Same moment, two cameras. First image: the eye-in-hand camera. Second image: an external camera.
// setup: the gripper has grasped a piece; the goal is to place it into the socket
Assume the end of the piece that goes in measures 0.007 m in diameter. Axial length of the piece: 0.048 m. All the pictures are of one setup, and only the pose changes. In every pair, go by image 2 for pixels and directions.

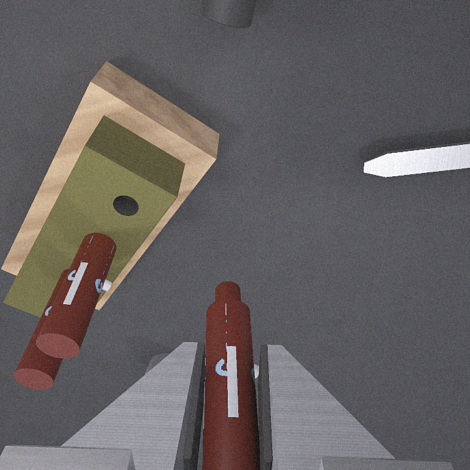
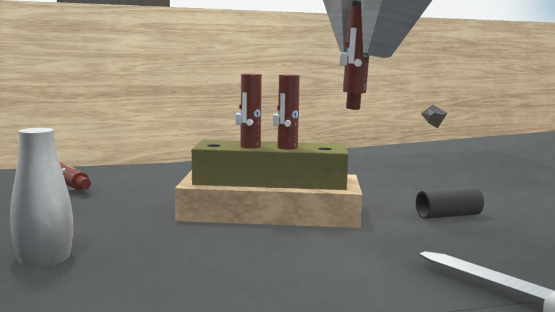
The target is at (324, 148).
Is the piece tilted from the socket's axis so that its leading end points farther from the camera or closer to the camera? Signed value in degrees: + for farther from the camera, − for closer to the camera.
3

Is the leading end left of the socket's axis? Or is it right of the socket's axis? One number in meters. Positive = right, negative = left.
0.014
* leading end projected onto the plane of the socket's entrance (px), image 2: (350, 161)

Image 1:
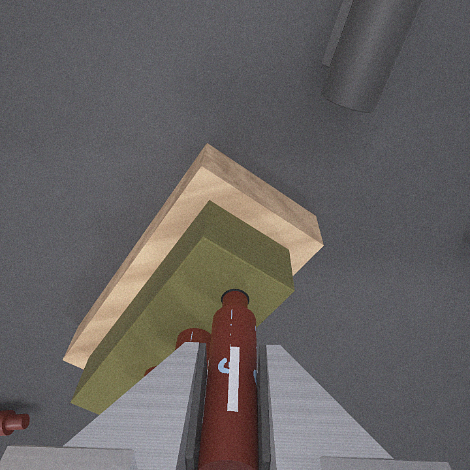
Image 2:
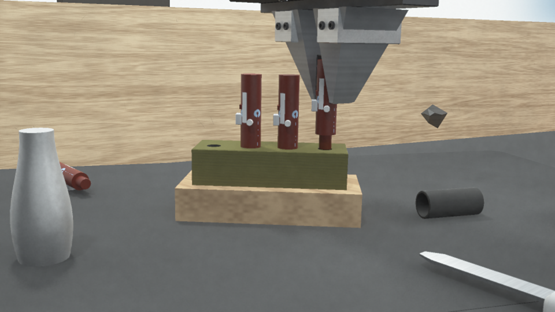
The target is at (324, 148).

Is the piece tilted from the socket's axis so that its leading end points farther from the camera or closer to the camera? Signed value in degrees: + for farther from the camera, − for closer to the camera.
0

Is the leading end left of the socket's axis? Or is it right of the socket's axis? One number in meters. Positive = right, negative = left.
0.000
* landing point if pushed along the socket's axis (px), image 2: (324, 148)

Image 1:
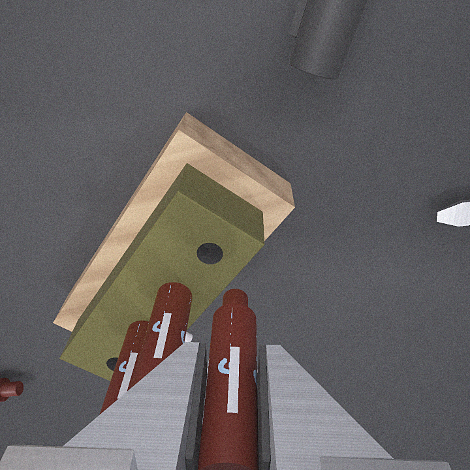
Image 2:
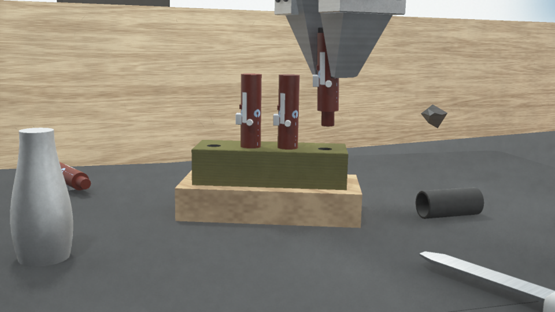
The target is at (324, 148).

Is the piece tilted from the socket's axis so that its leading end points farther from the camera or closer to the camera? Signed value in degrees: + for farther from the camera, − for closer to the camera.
1

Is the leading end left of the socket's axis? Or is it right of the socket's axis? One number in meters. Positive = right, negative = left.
0.001
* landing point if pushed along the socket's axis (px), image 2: (326, 152)
